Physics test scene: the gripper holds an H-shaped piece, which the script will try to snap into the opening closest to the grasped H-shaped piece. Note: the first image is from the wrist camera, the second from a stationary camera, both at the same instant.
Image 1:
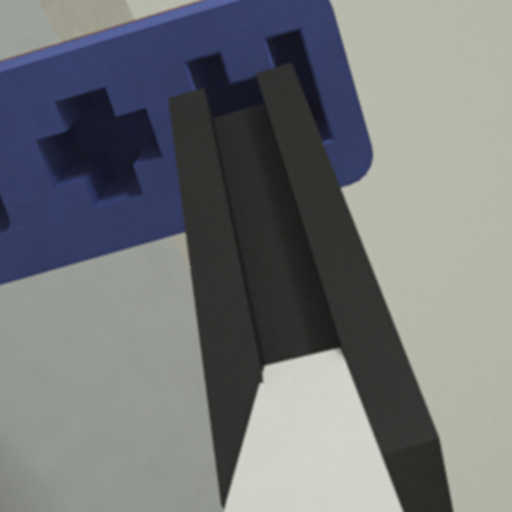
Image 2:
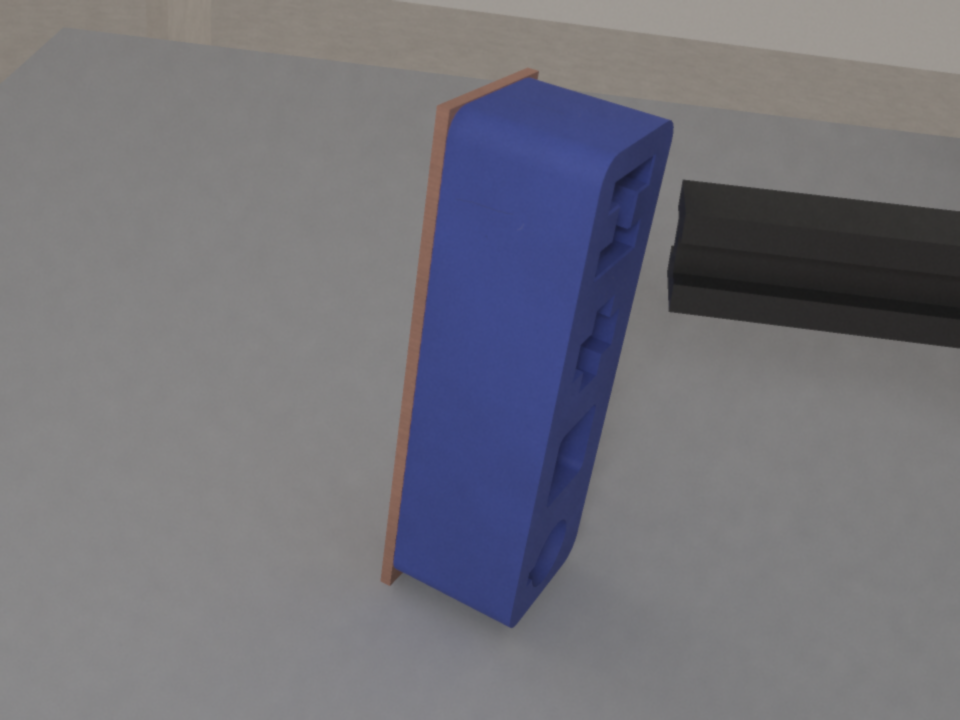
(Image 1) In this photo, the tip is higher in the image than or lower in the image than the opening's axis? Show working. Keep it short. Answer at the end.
Tip at (245, 131), opening at (259, 101)
Gap along the axis ≈ 15.9 mm
Pushed straight in, it lands at (247, 118)
Its miss has a component of 16.5 px toward the bottom of the picture
Scale that way ≈ 3.73 px/mm
Offset = 16.5 / 3.73 = 4.4 mm
Answer: Lower
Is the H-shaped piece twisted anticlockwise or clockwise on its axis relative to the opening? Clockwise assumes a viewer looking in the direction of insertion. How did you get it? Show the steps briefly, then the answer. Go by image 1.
Across its tip, its midline runs from (185, 148) to (304, 114)
Matched to the opening, that would run from (186, 150) to (303, 112)
So it's rolled about 2° clockwise
Answer: Clockwise
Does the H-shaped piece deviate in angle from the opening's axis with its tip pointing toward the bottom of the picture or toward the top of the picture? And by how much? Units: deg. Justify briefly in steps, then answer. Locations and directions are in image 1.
Tip at (245, 131)
50 mm back along its center line: (280, 264)
If it were straight, that would be at (235, 190)
The difference has a component of 80.0 px toward the bottom of the picture
At about 4.89 px/mm, that's 80.0 / 4.89 = 16.4 mm
Its back end leans asin(16.4 / 50) = 19° that way, so its tip points toward the top of the picture
Answer: Up, 19 degrees
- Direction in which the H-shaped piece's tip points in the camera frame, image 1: [-0.18, -0.53, 0.83]
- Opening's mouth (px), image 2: (625, 217)
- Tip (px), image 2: (675, 244)
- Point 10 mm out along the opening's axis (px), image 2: (656, 228)
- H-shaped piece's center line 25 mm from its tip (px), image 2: (761, 254)
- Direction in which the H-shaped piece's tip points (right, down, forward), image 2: [-0.99, -0.13, 0.09]
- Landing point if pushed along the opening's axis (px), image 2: (626, 227)
